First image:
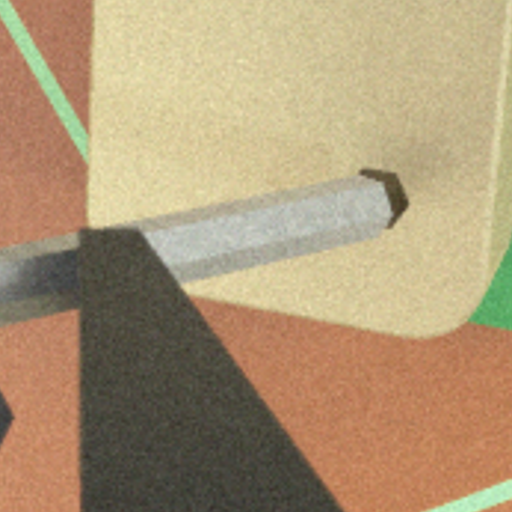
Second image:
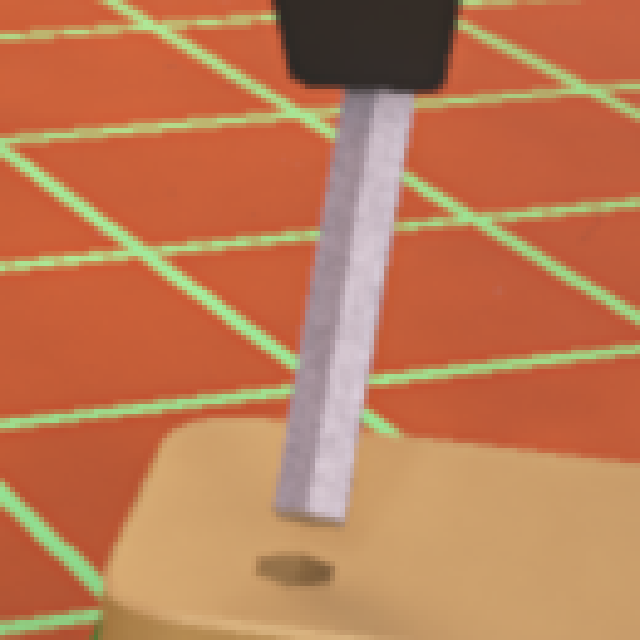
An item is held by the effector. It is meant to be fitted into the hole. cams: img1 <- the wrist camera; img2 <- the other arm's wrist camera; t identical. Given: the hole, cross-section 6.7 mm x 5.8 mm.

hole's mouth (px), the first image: (376, 198)
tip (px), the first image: (371, 205)
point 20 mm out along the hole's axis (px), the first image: (321, 270)
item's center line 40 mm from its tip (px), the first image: (25, 281)
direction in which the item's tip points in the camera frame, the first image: [0.80, -0.11, 0.59]
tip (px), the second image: (308, 521)
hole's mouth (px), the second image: (294, 569)
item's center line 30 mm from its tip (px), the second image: (372, 137)
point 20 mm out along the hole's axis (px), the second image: (313, 322)
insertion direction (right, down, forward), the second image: [-0.04, 0.95, 0.31]
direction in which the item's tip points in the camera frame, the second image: [-0.18, 0.96, -0.19]
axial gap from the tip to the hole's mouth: 4.3 mm
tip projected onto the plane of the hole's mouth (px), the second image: (304, 573)
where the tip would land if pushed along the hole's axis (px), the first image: (381, 191)

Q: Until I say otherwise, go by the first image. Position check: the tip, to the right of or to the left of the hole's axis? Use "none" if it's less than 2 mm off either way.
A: none

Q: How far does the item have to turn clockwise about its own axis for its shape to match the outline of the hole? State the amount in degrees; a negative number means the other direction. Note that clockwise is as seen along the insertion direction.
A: +1

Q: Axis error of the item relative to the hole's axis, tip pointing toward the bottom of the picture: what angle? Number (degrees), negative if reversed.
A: +3

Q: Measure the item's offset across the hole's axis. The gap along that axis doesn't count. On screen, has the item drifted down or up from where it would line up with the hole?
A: Up

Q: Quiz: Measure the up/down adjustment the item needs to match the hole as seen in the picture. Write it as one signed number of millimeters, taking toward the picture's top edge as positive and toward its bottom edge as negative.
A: -0.8 mm

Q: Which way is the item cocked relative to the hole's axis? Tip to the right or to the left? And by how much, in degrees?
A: right, 30°

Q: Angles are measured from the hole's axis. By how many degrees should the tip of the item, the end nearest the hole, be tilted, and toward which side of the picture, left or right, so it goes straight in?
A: 30° to the left

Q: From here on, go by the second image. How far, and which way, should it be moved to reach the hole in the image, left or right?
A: 0.7 mm left

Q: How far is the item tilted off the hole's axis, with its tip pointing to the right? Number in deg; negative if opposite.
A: -5
